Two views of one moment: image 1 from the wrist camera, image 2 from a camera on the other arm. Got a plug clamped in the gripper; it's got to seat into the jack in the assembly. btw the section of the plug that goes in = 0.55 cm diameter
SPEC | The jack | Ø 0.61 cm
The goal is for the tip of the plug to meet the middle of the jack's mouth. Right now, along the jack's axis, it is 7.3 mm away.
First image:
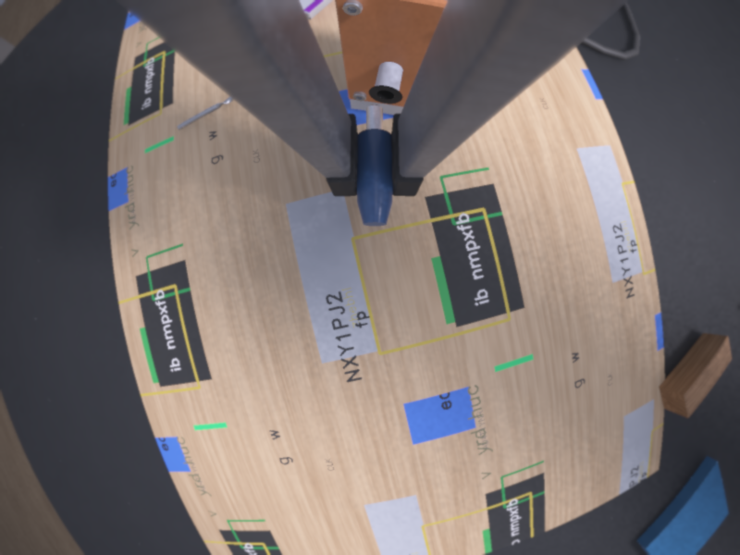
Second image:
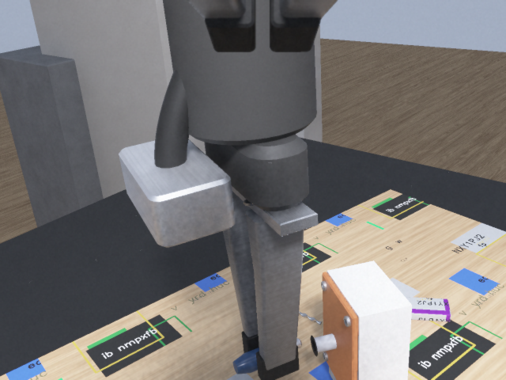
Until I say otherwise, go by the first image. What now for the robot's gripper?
Tilt the plug's back end 10° left, pivoting on its tip. Shift the plug 3 mm right and 2 mm away from the camera. Then guide it straight in.
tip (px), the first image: (374, 107)
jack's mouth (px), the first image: (385, 94)
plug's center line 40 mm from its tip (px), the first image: (374, 223)
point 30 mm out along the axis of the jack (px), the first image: (370, 172)
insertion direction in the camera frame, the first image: [0.18, -0.98, 0.02]
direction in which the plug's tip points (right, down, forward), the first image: [0.00, -1.00, 0.01]
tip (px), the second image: (300, 342)
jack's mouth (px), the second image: (314, 345)
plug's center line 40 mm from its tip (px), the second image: (236, 367)
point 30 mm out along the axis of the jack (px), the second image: (263, 357)
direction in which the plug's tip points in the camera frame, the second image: [0.90, -0.25, 0.35]
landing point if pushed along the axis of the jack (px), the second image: (312, 339)
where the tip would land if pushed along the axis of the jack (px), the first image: (378, 89)
